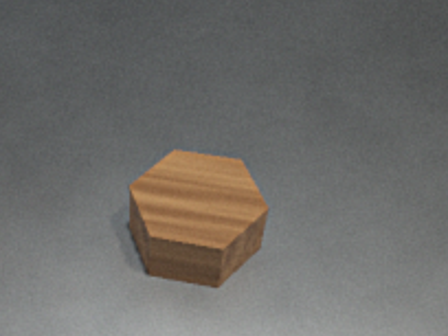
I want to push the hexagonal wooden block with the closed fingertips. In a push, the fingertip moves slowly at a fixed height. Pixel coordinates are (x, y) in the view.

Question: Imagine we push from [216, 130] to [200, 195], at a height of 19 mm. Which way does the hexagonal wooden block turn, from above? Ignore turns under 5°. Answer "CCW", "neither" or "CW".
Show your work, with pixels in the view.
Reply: In the view, it goes mostly down.
The center of mass is at [195, 217]. Projected to the push's height, it's at [196, 205].
The push's line passes through the center of mass.
Pushing down, through the center of mass, slides it with almost no turn.
Answer: neither
